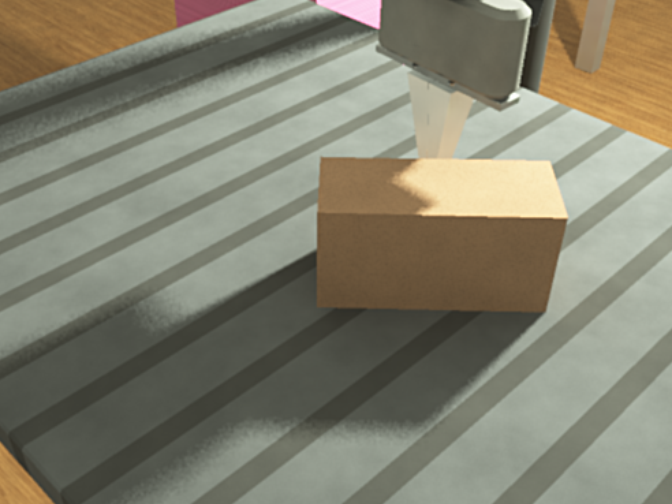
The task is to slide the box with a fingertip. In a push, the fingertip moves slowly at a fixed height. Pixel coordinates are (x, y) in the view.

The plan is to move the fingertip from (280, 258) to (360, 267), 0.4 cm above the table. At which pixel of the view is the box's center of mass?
(433, 234)

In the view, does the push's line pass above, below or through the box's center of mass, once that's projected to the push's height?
Through it

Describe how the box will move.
It slides along with almost no turn.
